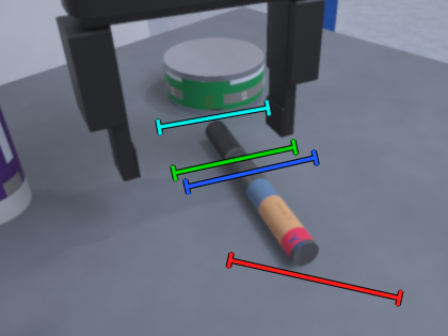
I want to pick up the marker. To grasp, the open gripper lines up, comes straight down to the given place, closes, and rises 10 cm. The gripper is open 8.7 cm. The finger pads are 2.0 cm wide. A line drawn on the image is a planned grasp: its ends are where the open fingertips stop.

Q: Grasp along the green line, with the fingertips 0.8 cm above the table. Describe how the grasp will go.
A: It's held firmly, and lifts cleanly.
